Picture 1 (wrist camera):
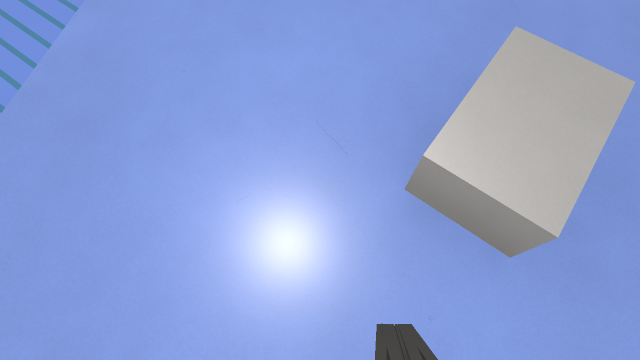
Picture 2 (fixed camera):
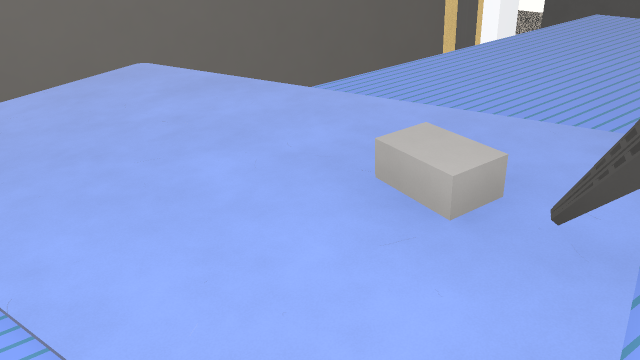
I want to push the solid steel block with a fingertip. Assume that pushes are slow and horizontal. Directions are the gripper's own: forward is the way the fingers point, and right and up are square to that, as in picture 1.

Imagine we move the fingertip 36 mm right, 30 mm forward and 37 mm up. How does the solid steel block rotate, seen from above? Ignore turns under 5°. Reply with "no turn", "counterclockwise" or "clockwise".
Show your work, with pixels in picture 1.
The push goes from (393, 330) to (500, 159).
In picture 1, it goes mostly up.
The center of mass is at (513, 138). Projected to the push's height, it's at (517, 134).
The push's line passes through the center of mass.
Pushing up, through the center of mass, slides it with almost no turn.
Answer: no turn

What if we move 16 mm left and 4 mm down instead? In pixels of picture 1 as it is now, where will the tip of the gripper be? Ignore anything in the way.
(327, 342)

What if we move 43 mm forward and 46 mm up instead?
(376, 125)
